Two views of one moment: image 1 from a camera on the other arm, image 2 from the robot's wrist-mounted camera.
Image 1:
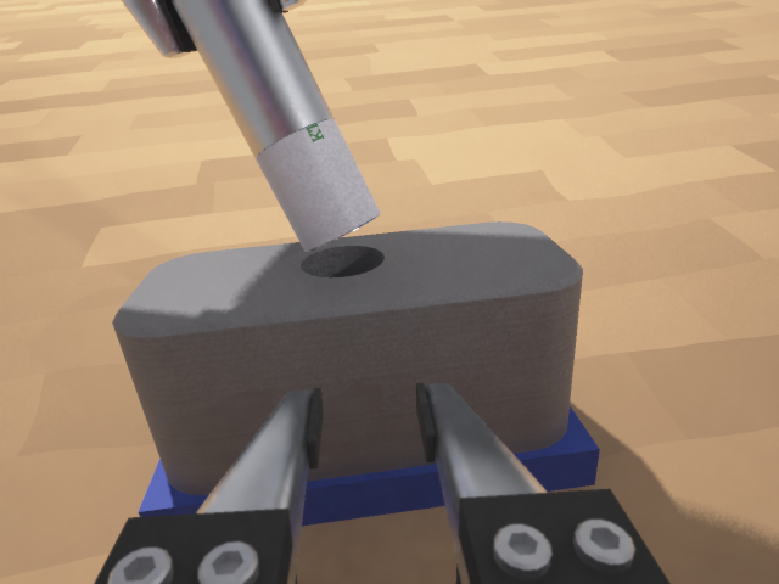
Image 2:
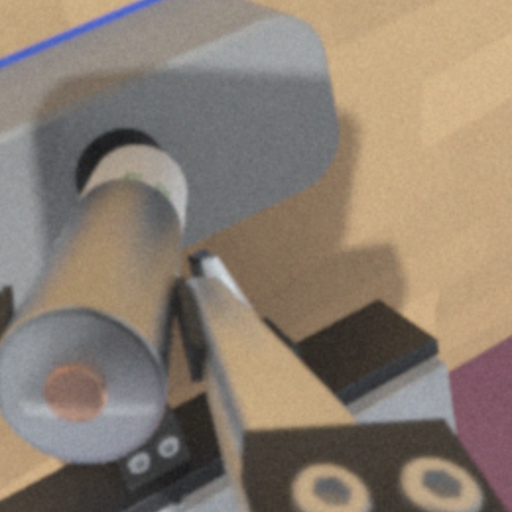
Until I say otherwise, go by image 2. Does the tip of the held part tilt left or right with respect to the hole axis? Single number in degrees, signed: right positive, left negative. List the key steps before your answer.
Tip at (138, 191)
50 mm back along its center line: (99, 317)
If it were straight, that would be at (266, 349)
The difference has a component of 157.4 px left
At about 7.59 px/mm, that's 157.4 / 7.59 = 20.7 mm
Its tail end leans asin(20.7 / 50) = 24° that way, so its tip points right
Answer: 24
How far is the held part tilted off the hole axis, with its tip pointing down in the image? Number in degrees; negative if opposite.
7
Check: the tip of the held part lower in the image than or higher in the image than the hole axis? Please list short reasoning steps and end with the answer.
Tip at (138, 191), hole at (120, 172)
Gap along the axis ≈ 6.8 mm
Pushed straight in, it lands at (127, 177)
Its miss has a component of 6.0 px down in the image
Scale that way ≈ 4.62 px/mm
Offset = 6.0 / 4.62 = 1.3 mm
Answer: lower
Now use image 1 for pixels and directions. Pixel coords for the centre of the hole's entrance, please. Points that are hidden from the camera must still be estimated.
(342, 260)
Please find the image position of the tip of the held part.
(343, 233)
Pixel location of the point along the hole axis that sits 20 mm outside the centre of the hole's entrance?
(331, 170)
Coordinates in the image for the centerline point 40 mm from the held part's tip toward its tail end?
(251, 54)
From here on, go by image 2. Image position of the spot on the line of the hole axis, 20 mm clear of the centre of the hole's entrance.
(156, 216)
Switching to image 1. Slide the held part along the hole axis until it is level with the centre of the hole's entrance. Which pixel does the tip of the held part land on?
(347, 262)
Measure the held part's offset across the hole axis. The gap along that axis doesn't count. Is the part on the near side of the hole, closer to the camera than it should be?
Yes
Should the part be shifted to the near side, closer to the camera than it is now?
No
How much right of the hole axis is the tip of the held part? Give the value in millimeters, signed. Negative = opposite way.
0.9
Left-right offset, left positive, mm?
-0.9 mm
